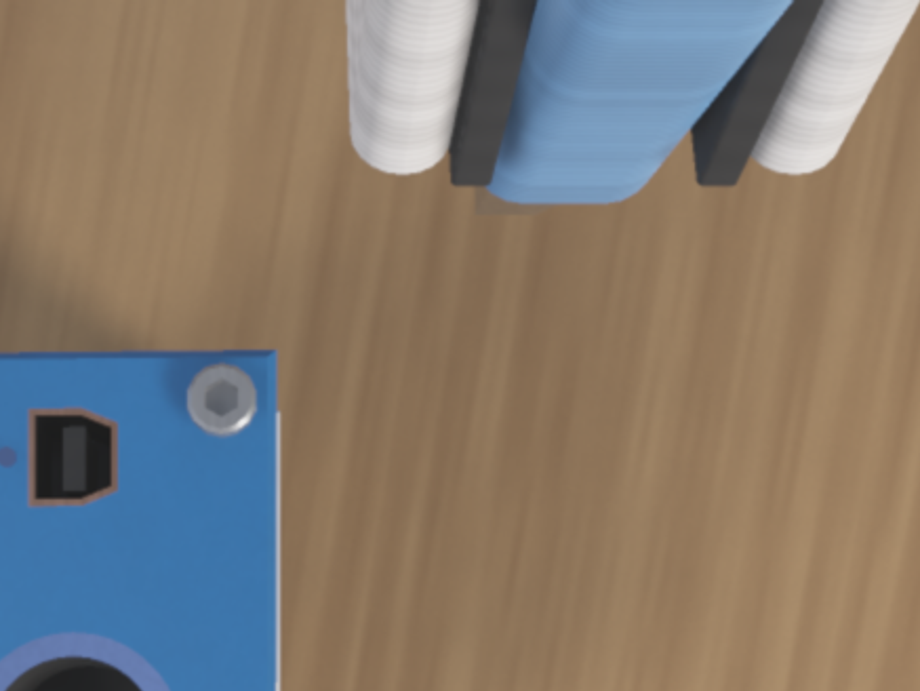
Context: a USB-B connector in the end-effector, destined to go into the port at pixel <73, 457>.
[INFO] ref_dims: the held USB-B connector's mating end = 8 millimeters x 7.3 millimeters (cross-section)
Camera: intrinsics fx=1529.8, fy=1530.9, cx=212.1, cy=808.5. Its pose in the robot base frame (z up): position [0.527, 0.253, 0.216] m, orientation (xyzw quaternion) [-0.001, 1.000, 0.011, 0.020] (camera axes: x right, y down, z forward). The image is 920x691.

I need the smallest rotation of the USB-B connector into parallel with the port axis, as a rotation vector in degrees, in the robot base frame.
[2, 2, 0]
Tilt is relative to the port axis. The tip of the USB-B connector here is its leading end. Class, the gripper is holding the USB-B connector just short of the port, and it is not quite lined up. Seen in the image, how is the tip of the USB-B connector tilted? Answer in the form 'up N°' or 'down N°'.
up 2.0°
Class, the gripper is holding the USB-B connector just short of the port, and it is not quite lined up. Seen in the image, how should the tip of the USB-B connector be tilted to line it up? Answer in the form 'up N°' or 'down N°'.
down 2.0°
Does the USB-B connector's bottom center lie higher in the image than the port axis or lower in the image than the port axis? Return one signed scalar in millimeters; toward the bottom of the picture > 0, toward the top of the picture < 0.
-12.4
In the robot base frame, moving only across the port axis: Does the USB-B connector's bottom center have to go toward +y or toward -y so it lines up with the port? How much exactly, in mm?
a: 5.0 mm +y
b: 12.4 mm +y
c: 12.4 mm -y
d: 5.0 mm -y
b
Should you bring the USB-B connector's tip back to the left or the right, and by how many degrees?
The right, 2.3°
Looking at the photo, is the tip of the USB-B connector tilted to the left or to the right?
To the left.
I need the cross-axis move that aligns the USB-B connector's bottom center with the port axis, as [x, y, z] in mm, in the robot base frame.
[38.4, 12.4, 0.0]
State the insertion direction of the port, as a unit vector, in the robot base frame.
[0.00, 0.00, -1.00]
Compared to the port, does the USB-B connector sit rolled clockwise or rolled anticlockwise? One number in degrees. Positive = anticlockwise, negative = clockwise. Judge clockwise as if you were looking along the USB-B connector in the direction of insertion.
0.0
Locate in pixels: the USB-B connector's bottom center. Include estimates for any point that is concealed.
[524, 159]
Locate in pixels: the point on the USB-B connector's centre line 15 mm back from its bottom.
[573, 71]
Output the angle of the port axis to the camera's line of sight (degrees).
13.8
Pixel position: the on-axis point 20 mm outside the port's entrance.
[43, 410]
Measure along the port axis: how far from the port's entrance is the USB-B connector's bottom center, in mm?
Unclear from nearly end-on: probably 32 to 49 mm. A look from the side would help.
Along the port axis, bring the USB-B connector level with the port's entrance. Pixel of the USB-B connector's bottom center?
[455, 329]
